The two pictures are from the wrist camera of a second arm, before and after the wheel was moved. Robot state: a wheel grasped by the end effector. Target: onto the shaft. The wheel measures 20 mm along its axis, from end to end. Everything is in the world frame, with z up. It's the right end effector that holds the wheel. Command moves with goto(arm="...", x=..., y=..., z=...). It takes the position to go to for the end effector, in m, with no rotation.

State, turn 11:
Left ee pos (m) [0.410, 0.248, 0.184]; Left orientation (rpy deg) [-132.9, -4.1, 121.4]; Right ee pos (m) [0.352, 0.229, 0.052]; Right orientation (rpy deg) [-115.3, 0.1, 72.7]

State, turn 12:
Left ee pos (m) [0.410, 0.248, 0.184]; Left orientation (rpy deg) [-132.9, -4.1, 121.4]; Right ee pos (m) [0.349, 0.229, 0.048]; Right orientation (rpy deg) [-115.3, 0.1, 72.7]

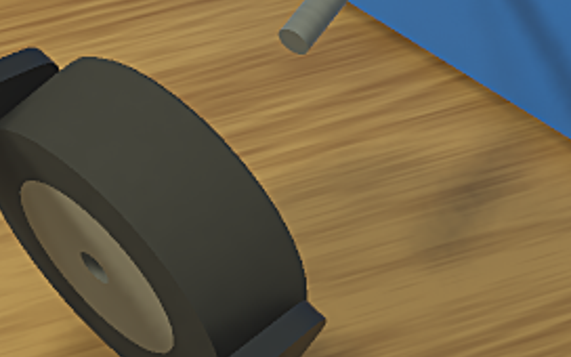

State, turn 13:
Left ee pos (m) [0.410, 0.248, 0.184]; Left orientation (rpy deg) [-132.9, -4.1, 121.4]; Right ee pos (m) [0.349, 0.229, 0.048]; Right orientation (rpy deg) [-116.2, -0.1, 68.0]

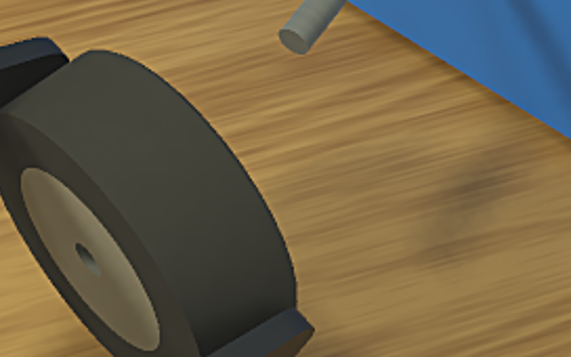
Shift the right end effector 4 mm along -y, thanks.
goto(arm="right", x=0.349, y=0.225, z=0.048)
